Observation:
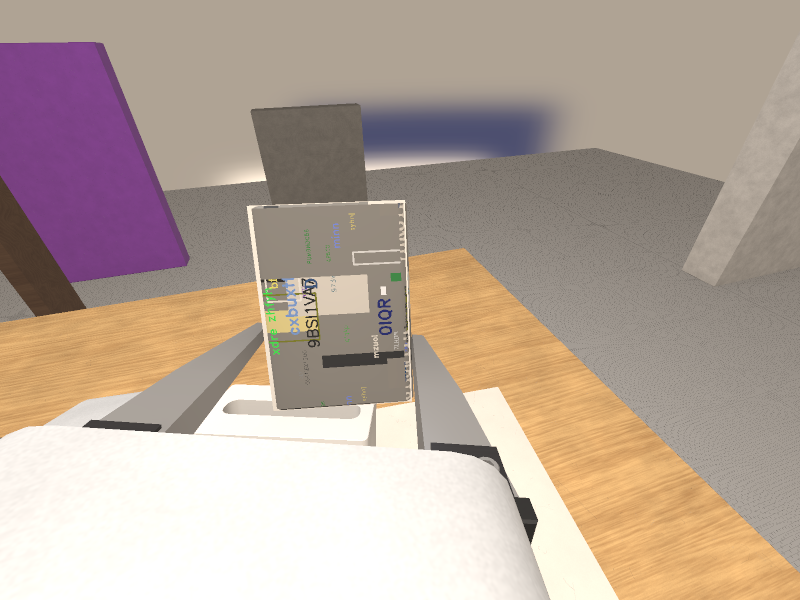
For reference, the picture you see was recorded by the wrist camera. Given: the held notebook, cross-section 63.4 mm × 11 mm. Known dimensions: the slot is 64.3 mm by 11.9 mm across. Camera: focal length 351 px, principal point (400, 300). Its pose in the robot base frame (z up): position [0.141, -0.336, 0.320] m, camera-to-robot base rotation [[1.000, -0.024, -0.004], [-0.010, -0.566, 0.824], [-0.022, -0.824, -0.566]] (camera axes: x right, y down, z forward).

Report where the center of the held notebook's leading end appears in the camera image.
(345, 401)
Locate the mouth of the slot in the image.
(292, 408)
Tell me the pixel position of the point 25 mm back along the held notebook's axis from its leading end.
(341, 350)
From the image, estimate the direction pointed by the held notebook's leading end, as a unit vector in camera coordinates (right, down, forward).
[0.04, 0.98, 0.22]
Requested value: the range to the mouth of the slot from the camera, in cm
18.1 cm
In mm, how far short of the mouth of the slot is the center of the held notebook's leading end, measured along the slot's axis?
5 mm
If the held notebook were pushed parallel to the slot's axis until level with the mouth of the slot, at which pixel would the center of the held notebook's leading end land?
(345, 411)
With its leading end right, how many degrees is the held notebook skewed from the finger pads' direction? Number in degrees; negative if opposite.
7
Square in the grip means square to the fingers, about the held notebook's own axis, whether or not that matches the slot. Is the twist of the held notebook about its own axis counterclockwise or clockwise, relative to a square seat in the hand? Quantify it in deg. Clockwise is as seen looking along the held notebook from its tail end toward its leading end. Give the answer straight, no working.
3° counterclockwise
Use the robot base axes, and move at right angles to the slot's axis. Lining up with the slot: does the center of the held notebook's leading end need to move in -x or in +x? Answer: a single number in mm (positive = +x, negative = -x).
-25
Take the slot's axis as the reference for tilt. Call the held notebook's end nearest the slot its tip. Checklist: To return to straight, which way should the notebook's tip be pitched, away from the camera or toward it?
The tip should be pitched 4° away from the camera.
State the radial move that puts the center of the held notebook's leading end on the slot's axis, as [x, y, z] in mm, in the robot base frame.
[-25.2, 1.2, 1.0]
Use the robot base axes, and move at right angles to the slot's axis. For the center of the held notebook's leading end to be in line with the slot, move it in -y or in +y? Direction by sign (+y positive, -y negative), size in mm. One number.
1
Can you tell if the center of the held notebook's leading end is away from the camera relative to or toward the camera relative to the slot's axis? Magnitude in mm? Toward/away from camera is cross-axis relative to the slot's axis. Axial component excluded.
7 mm toward
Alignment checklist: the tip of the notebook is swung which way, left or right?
right
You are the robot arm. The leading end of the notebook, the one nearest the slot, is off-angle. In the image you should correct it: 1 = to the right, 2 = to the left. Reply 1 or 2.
2
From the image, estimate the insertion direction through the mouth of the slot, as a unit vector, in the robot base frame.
[-0.05, -0.31, -0.95]
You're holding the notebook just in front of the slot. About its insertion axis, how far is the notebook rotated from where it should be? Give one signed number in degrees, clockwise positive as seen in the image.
-6°
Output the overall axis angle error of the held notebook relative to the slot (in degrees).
5
